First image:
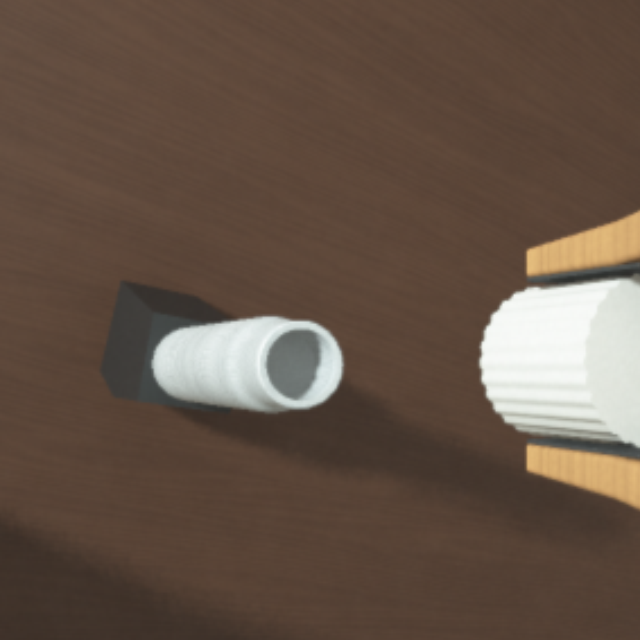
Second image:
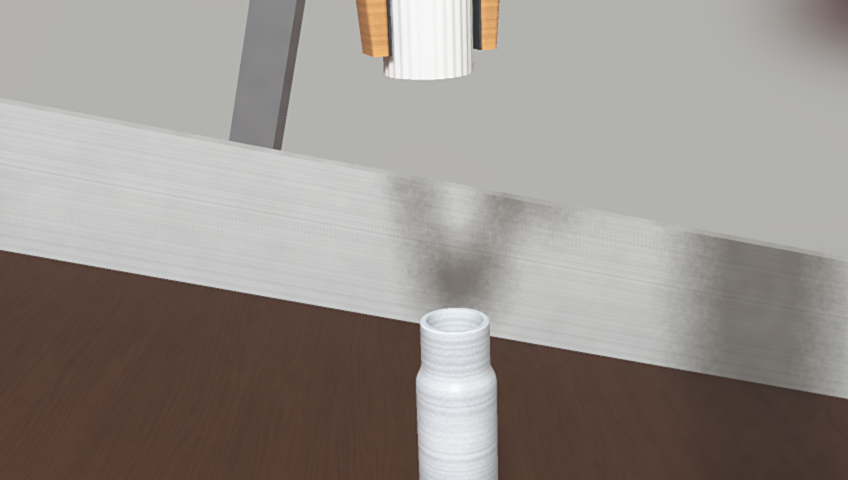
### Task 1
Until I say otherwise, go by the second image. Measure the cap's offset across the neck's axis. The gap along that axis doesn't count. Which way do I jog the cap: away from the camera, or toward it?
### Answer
toward
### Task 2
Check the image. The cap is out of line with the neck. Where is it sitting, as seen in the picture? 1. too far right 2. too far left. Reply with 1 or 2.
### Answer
2
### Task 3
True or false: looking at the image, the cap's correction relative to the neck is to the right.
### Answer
True
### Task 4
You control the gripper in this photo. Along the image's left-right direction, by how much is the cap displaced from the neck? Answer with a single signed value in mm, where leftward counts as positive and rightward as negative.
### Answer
+6.4 mm
